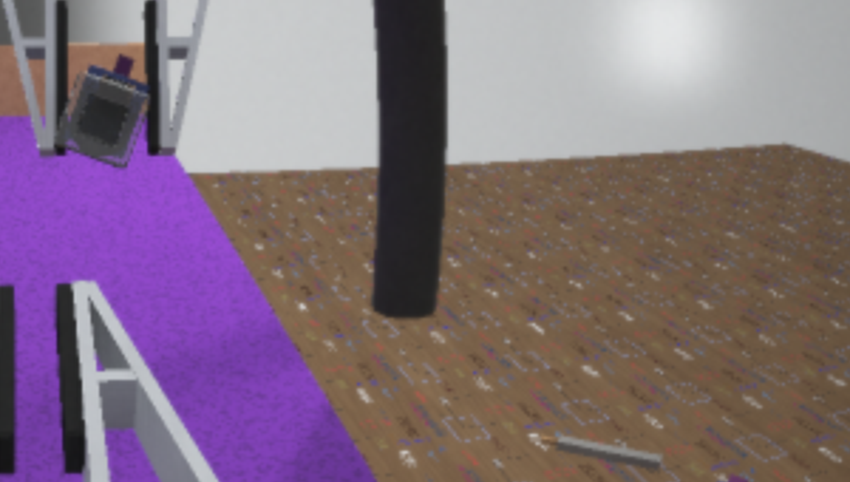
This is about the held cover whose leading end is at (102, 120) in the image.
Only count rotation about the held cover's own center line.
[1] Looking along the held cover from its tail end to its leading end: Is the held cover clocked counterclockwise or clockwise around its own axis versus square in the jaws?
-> counterclockwise
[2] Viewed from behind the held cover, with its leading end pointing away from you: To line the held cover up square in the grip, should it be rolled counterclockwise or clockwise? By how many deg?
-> clockwise, 20 degrees
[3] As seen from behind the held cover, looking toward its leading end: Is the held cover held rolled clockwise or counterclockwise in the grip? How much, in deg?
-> counterclockwise, 20 degrees
